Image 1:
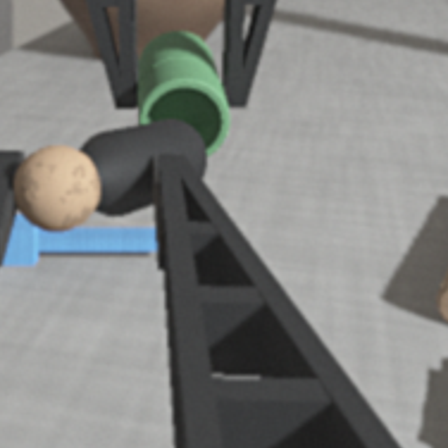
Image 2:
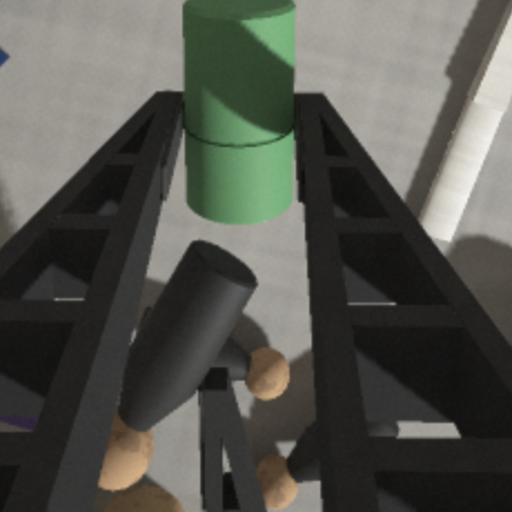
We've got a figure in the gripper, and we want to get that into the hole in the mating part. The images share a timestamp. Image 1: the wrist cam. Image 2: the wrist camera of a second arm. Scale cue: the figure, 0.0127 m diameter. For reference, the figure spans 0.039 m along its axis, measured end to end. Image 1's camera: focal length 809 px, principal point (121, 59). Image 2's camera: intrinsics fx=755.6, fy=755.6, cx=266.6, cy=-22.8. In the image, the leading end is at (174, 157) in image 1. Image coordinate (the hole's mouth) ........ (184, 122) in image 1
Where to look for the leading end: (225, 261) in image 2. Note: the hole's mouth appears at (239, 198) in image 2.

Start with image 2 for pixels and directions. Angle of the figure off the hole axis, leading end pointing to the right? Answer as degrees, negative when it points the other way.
31.0
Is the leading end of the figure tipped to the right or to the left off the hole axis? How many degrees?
right, 31.0°
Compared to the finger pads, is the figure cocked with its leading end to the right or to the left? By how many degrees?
right, 31.3°
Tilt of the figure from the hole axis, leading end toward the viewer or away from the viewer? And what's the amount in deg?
away, 15.2°
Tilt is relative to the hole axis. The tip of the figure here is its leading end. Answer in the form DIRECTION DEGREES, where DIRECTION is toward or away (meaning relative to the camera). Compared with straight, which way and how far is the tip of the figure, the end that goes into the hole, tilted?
away 15.2
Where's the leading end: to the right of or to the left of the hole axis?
left
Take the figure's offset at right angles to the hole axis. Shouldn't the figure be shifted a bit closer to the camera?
Yes
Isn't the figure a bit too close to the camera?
No
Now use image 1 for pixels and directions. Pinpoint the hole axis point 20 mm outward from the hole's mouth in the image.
(191, 171)
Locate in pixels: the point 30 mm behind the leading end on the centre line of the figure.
(71, 184)
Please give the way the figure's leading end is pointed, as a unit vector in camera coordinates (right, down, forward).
[0.52, -0.02, 0.85]
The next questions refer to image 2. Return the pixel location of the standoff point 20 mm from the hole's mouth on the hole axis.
(239, 311)
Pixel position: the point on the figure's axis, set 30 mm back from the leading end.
(128, 427)
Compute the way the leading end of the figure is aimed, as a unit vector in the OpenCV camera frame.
[0.51, -0.86, 0.07]
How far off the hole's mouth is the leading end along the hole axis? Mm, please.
11.8 mm
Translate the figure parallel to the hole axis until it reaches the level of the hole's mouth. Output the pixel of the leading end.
(225, 193)
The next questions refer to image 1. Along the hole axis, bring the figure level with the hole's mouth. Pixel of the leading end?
(171, 129)
